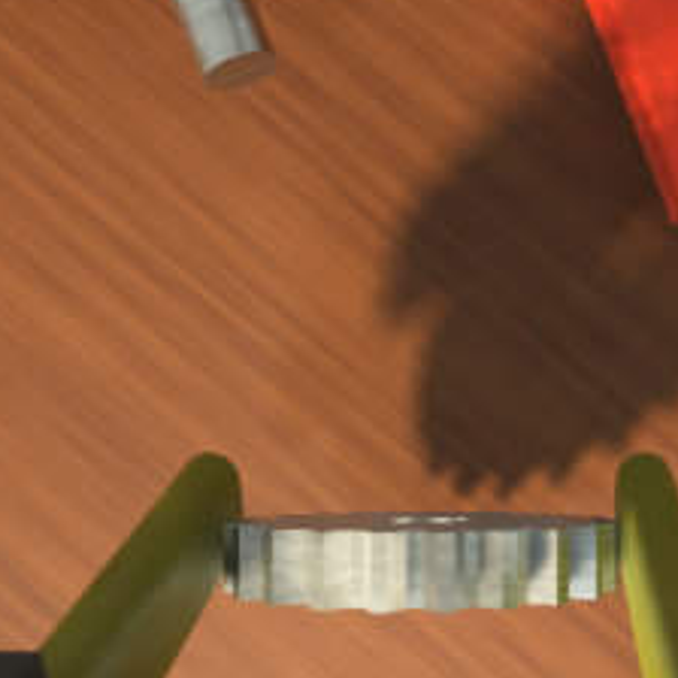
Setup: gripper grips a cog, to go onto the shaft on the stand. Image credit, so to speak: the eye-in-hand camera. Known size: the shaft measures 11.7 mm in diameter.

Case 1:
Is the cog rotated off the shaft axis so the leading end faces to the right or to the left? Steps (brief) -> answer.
Leading end at (424, 519)
10 mm back along its center line: (424, 585)
If it were straight, that would be at (449, 580)
The difference has a component of 24.4 px to the left
At about 6.58 px/mm, that's 24.4 / 6.58 = 3.7 mm
Its rear end leans asin(3.7 / 10) = 22° that way, so its leading end points to the right
=> Right
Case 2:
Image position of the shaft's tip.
(241, 71)
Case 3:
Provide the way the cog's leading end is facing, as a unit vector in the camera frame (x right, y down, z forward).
[0.00, -1.00, -0.02]
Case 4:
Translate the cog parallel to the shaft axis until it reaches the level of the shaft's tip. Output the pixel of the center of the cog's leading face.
(241, 68)
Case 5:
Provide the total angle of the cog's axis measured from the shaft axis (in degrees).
22 deg
